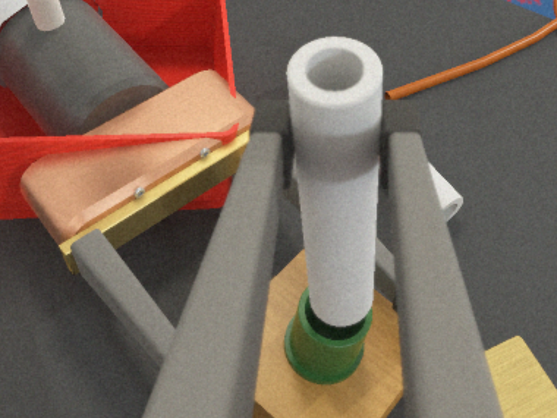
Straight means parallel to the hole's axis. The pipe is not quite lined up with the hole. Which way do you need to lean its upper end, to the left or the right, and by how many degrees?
To the right, 9°

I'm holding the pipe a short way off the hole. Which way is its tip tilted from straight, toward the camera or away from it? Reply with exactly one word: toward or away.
away
